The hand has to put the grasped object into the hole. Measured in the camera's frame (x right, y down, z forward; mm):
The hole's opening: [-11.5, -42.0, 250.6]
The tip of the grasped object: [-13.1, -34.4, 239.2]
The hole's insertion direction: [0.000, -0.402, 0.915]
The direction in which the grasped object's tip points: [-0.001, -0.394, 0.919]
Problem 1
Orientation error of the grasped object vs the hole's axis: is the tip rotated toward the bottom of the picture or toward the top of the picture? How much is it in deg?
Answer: down, 1°
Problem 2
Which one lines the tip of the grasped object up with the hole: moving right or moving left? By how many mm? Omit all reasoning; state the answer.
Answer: right, 2 mm
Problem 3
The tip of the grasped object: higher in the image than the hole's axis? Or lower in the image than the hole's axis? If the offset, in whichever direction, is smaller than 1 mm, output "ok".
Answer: lower
